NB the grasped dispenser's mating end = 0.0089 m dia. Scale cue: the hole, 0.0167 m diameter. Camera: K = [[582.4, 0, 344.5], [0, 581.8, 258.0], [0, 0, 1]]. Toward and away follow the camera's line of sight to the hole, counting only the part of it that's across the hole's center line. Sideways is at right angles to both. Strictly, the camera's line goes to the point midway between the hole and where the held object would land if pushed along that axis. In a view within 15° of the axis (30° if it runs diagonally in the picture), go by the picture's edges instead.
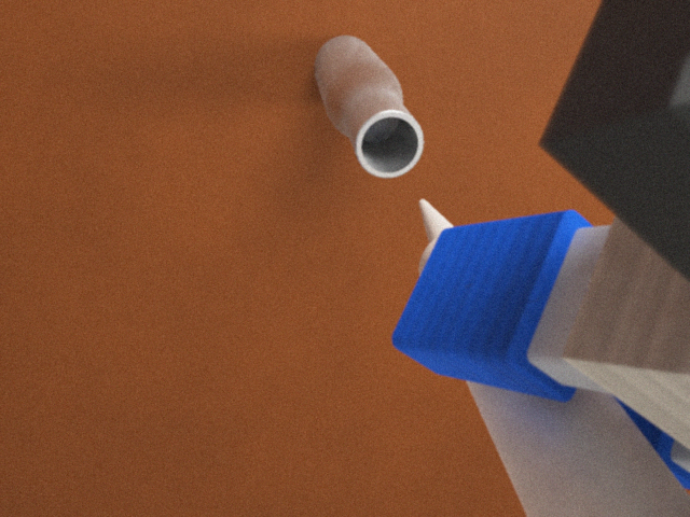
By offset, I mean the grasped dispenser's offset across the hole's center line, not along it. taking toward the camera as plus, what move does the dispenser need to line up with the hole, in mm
+3.3 mm
